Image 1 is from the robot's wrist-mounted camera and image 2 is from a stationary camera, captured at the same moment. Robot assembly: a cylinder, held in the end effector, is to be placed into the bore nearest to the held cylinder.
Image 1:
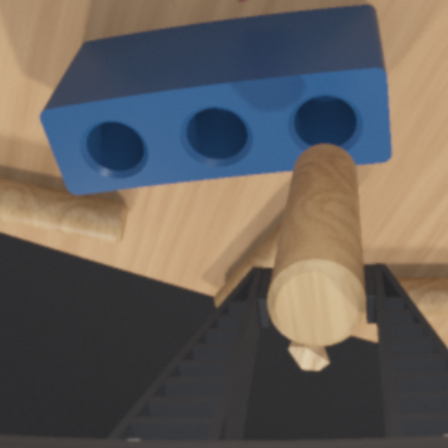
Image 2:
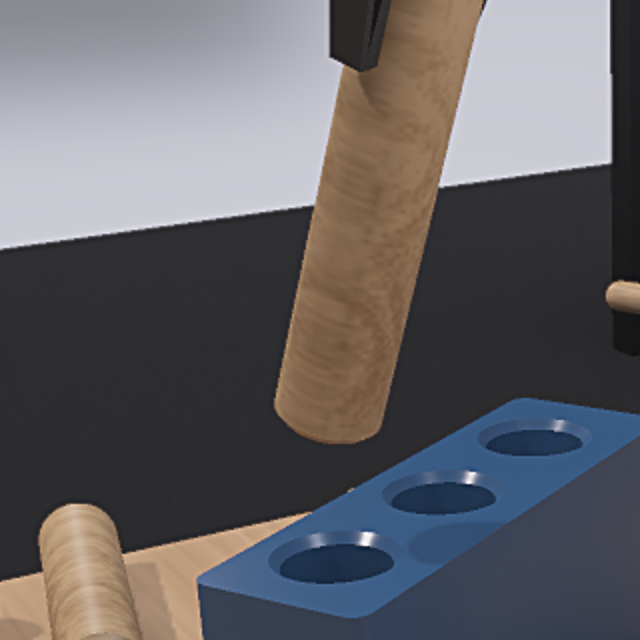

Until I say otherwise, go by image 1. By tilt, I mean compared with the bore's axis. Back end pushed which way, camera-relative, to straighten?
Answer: Away from the camera.

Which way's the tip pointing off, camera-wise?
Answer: Away from the camera.
